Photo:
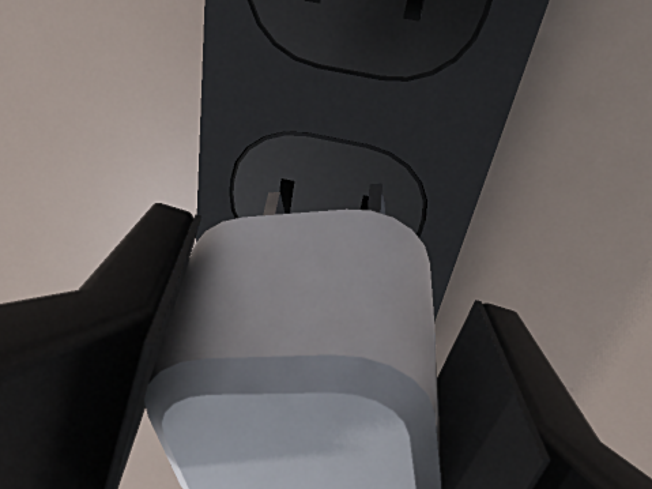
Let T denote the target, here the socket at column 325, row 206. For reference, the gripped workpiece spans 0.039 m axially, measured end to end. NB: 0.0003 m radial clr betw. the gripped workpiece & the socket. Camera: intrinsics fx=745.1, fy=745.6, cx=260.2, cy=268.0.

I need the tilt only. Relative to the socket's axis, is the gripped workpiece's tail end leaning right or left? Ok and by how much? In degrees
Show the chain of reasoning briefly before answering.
Tip at (328, 206)
30 mm back along its center line: (303, 391)
If it were straight, that would be at (280, 387)
The difference has a component of 23.2 px right
At about 10.33 px/mm, that's 23.2 / 10.33 = 2.2 mm
Its tail end leans asin(2.2 / 30) = 4° that way, so its tip points left
So: right, 4 deg

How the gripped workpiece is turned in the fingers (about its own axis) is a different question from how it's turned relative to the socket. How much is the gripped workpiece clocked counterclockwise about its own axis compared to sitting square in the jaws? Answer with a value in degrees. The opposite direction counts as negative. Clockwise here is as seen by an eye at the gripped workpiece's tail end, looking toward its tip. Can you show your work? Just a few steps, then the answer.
Across its tip, its midline runs from (273, 211) to (384, 202)
Square in the fingers, that would run from (274, 190) to (380, 223)
So it's rolled about 27° counterclockwise
So: 27

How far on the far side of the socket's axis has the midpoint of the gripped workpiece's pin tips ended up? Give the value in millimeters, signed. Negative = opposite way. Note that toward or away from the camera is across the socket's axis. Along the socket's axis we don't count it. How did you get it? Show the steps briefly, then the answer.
Tip at (328, 206), socket at (325, 206)
Gap along the axis ≈ 16.7 mm
Pushed straight in, it lands at (345, 138)
Its miss has a component of 70.5 px toward the camera
Scale that way ≈ 5.6 px/mm
Offset = 70.5 / 5.6 = 12.6 mm
So: -12.6

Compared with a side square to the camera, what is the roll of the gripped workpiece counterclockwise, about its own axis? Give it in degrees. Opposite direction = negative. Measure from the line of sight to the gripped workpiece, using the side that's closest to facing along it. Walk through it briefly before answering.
Across its tip, its midline runs from (273, 211) to (384, 202)
Square to the camera, that would run from (272, 199) to (384, 213)
So it's rolled about 14° counterclockwise
So: 14

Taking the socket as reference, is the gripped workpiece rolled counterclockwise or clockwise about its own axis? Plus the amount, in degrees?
counterclockwise, 17 deg
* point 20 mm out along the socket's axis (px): (302, 292)
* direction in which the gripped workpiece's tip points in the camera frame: [0.15, -0.66, 0.74]
